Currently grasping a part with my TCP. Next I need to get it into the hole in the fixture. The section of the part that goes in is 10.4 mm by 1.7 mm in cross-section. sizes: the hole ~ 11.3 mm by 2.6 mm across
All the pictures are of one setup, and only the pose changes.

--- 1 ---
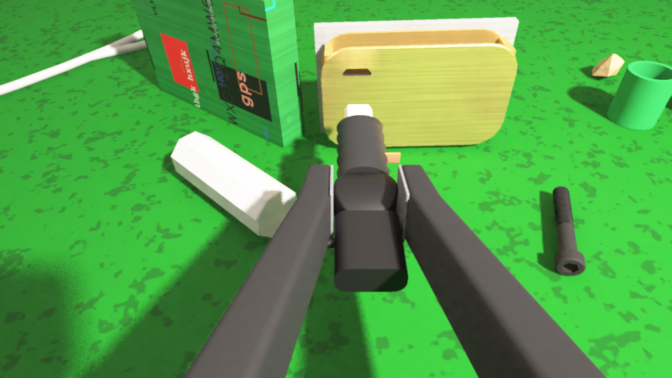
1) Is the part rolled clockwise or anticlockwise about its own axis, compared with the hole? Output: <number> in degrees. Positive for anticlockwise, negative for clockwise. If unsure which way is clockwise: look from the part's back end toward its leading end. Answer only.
-2

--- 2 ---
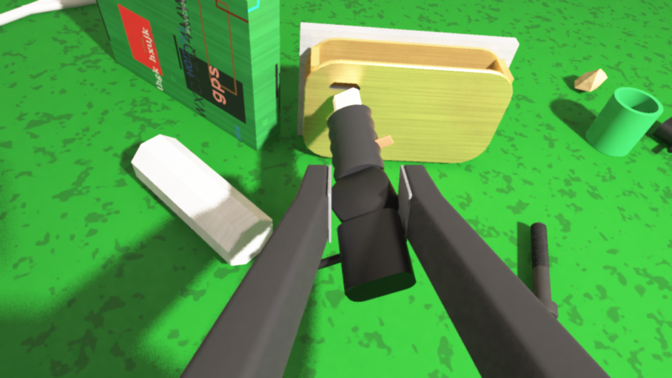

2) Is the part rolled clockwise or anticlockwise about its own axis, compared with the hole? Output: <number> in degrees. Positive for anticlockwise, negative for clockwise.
28

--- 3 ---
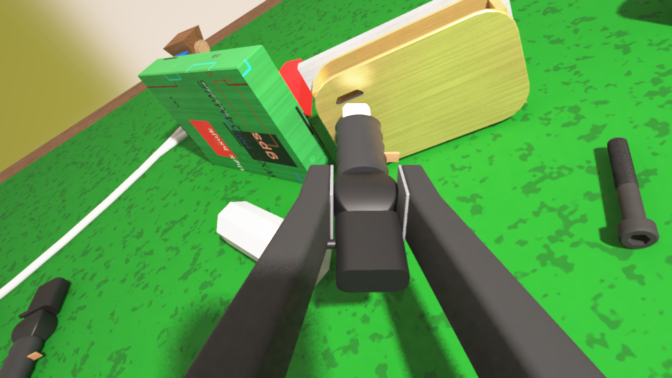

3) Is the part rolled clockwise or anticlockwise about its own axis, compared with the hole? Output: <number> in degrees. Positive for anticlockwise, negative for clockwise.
-26

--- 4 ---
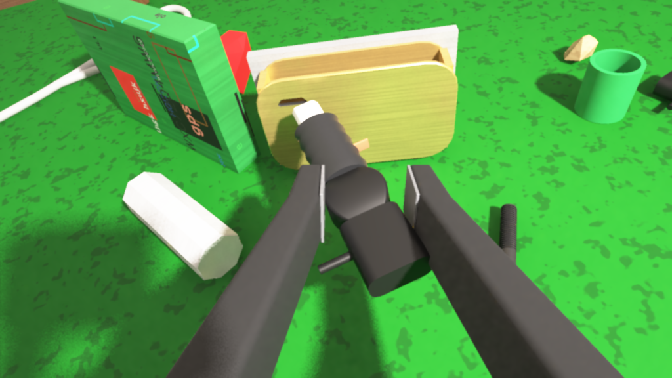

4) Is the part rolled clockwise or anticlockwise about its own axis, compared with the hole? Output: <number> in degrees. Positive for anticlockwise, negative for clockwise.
6

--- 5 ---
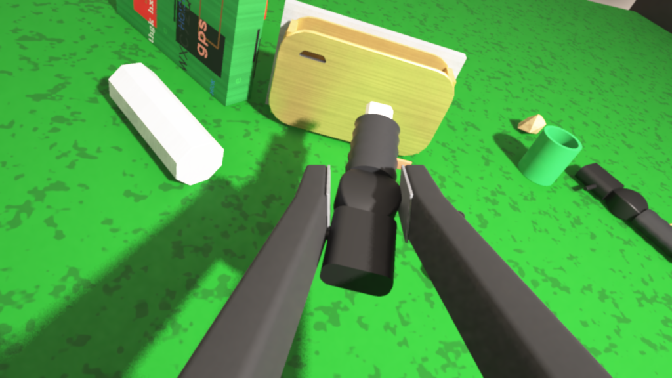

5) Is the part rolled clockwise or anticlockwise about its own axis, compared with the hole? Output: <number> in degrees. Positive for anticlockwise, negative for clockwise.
5

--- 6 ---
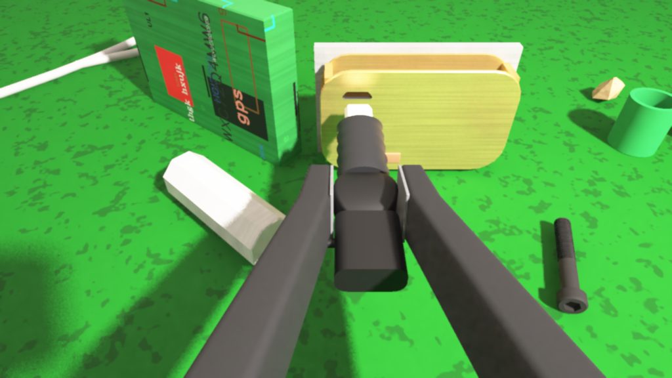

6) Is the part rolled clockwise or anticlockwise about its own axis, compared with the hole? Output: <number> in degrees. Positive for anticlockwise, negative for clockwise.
0

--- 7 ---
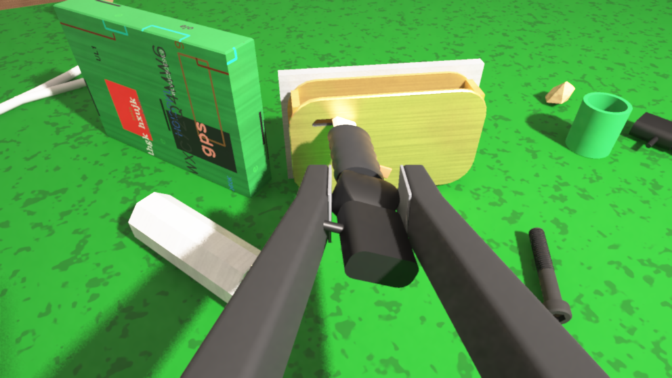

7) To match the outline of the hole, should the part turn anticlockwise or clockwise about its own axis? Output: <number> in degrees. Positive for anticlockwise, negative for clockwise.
22

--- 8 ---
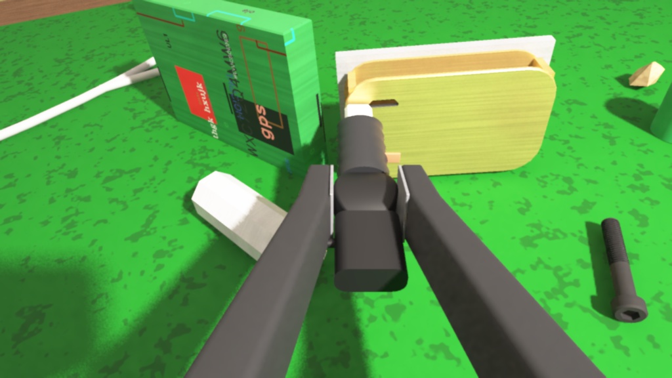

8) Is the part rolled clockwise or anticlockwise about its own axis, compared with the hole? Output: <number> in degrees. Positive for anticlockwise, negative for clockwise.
-5
